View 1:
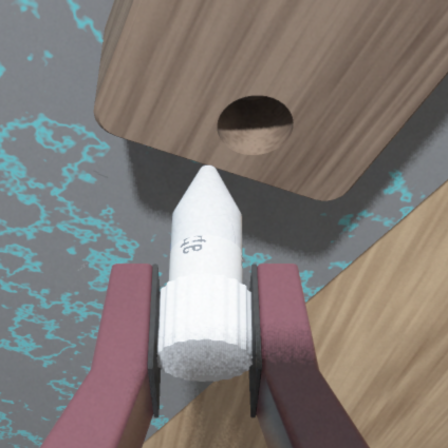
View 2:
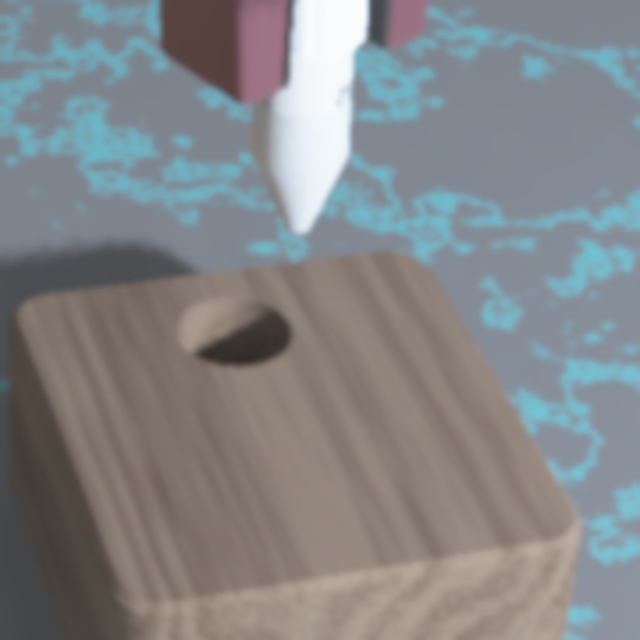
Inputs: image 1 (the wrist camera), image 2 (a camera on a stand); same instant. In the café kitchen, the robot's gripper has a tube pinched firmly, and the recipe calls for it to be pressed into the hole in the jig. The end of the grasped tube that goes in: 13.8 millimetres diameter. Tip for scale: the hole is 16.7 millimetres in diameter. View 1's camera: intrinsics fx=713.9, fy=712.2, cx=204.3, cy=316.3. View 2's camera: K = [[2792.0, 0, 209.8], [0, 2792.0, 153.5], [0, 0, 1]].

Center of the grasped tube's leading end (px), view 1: x=208, y=171
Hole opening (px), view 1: x=255, y=126
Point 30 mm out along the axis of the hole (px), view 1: x=261, y=230
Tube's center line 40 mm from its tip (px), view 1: x=204, y=342
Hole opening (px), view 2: x=234, y=331
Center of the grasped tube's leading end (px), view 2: x=296, y=226
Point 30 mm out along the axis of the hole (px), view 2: x=245, y=155
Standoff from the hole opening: 14 mm
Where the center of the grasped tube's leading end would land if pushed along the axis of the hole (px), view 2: x=290, y=308
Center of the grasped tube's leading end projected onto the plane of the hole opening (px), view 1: x=207, y=124

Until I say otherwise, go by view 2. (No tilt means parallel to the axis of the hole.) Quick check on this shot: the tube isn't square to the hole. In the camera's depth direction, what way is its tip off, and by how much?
Toward the camera, 4°

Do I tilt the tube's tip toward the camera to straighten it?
No.

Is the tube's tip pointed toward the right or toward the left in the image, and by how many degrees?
Toward the right, 3°

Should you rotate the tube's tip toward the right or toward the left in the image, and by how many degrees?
Toward the left, 3°

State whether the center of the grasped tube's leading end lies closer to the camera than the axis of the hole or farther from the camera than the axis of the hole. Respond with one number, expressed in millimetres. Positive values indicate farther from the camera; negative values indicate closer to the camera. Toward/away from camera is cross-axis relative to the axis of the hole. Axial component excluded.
+7

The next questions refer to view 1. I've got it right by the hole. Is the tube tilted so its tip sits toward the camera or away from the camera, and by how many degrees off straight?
Tip toward the camera, 5°

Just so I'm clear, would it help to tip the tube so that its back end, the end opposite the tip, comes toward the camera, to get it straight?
Yes

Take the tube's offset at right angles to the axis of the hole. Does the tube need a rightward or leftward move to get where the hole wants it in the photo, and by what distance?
Rightward, 10 mm

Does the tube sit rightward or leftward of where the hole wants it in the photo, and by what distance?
Leftward, 10 mm
